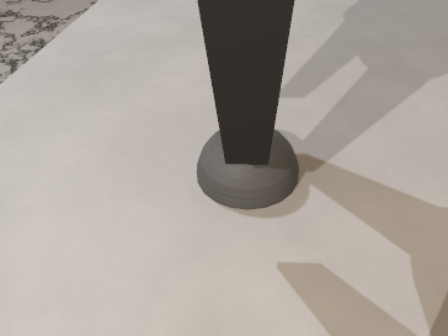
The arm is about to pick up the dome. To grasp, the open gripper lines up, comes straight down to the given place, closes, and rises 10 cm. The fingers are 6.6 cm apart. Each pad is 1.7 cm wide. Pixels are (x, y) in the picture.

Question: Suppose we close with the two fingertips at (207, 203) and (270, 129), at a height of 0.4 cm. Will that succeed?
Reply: Yes
